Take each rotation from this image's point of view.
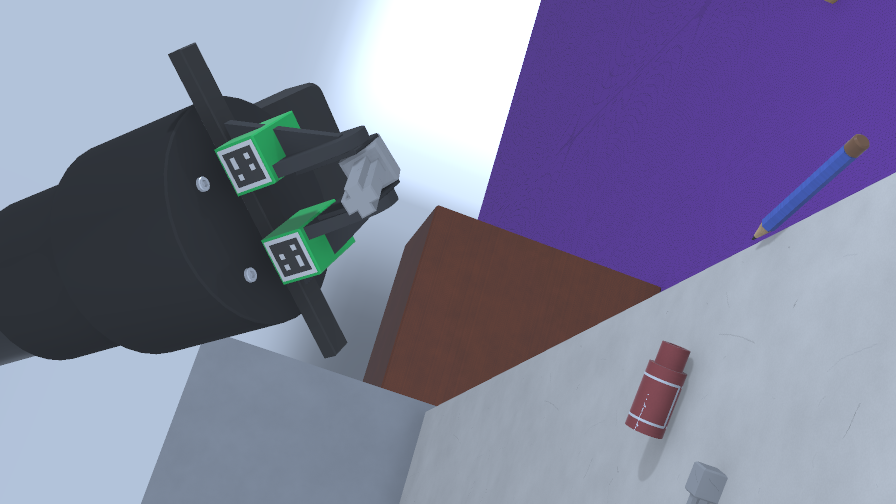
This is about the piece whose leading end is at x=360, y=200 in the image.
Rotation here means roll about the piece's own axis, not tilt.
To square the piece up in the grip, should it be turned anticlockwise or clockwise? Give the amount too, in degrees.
6° clockwise
